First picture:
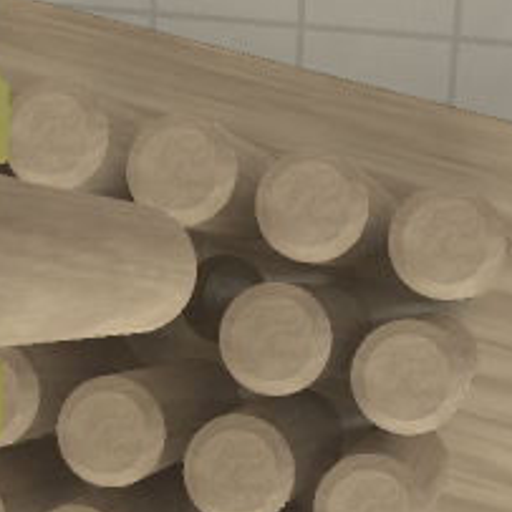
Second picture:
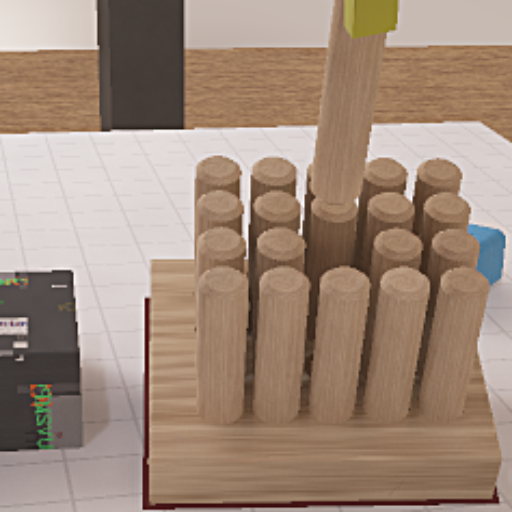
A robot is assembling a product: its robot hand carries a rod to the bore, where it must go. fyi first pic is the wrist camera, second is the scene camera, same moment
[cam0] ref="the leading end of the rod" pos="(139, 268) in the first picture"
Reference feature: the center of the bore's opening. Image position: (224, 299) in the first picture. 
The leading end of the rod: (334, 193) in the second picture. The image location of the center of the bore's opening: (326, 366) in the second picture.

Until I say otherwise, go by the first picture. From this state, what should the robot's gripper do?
Tilt the rod's back end 2° right, pivoting on its tip. Shift the rod 5 mm left and 4 mm toward the bottom of the picture. Then guide it straight in.
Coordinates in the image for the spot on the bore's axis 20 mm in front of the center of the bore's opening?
(200, 300)
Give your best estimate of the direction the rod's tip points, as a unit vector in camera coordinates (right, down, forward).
[0.22, -0.02, 0.98]
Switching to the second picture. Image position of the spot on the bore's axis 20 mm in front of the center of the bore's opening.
(331, 325)
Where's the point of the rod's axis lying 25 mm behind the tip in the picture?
(345, 124)
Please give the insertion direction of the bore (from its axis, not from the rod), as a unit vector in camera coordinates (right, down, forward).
[-0.07, 0.68, 0.73]
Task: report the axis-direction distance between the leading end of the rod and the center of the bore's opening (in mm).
80 mm
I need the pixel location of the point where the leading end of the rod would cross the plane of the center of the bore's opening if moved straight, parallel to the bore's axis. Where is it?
(316, 378)
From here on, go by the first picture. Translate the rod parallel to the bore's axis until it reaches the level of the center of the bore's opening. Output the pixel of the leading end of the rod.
(255, 275)
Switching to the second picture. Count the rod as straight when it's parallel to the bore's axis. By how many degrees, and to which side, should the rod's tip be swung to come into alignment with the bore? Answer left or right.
2 degrees, right
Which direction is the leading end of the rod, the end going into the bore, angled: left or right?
left
